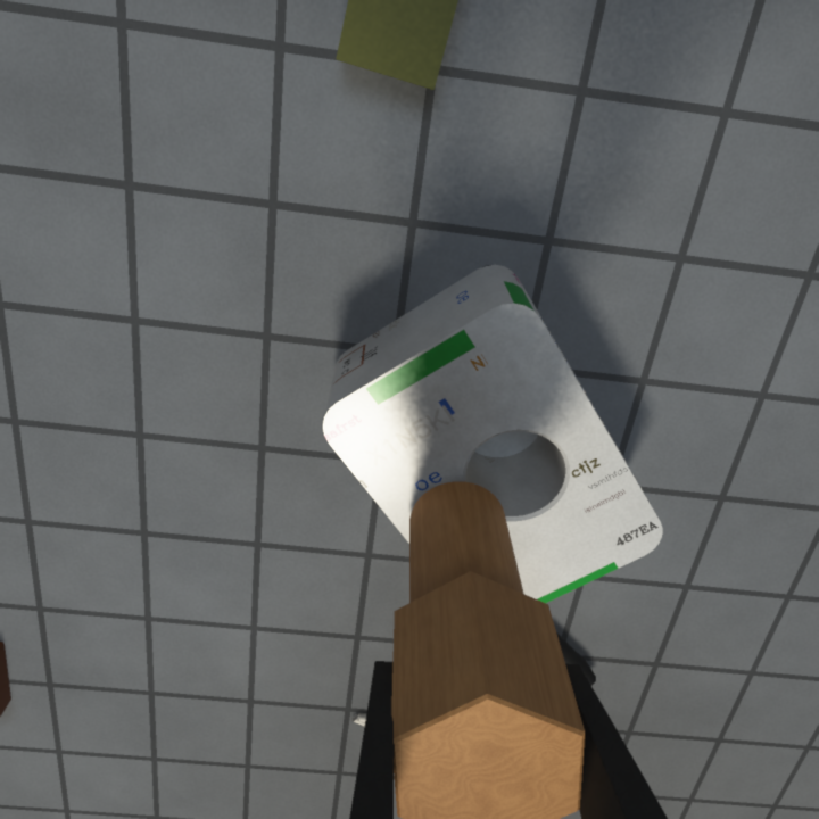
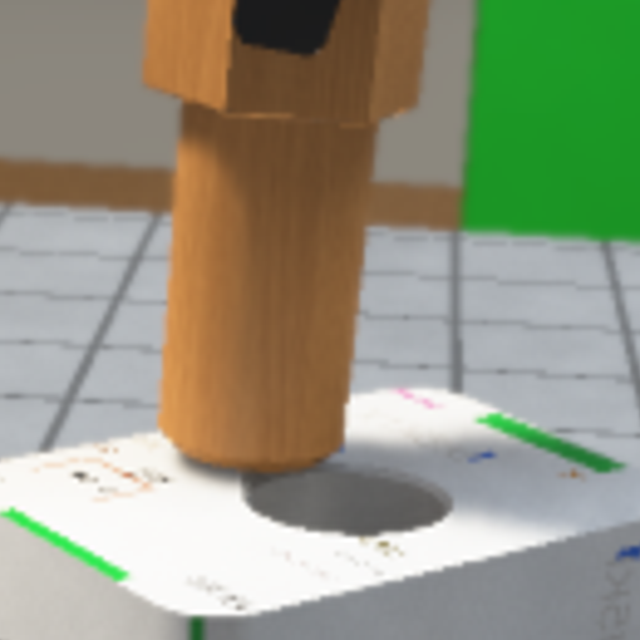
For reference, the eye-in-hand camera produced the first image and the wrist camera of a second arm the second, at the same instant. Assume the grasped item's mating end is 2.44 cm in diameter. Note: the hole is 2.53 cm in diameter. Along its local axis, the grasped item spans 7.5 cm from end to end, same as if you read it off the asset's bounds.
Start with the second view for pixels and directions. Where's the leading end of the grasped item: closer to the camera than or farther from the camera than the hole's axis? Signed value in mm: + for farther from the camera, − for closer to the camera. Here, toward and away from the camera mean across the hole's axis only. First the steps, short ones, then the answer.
The second view: tip at [249, 446], hole at [347, 498]
The first view: tip at [456, 519], hole at [516, 477]
Let g be the gap along the axis, d the offset away from the second view's camera, and s the offset to the right in the second view
s ≈ -12.8 mm
In the second view it looks 6.0 mm out along the axis: 0.94 g + 0.33 d + 0.01 s = 6.0
In the first view it looks -17.4 mm across the axis (right is positive): -0.93 d + 0.38 s = -17.4
Solving: g = 1.8 mm, d = 13.5 mm
Answer: 13.5
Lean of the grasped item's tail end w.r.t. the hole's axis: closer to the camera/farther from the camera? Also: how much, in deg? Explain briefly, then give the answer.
If it were straight, the grasped item would be seen about 72° from end-on
It's seen about 73° from end-on
Its tail end leans 73 - 72 = 1° farther from the camera, so its tip points closer to the camera
Answer: farther, 1°
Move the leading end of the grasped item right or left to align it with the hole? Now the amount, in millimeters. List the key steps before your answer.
Tip at [249, 446], hole at [347, 498]
Gap along the axis ≈ 1.7 mm
Pushed straight in, it lands at [249, 459]
Its miss has a component of 99.2 px left
Scale that way ≈ 7.77 px/mm
Offset = 99.2 / 7.77 = 12.8 mm
Answer: right, 12.8 mm
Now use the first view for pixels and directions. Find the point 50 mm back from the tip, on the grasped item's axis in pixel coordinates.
[474, 661]
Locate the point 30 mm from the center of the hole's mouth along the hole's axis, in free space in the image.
[537, 552]
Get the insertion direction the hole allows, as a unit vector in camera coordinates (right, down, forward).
[-0.01, -0.44, 0.90]
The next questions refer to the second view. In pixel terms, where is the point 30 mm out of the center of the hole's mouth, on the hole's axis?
[360, 261]
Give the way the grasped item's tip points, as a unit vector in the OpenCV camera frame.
[-0.10, 0.89, 0.44]
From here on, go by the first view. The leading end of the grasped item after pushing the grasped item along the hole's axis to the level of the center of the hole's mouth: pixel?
[456, 515]
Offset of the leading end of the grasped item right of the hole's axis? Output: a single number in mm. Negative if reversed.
-16.8
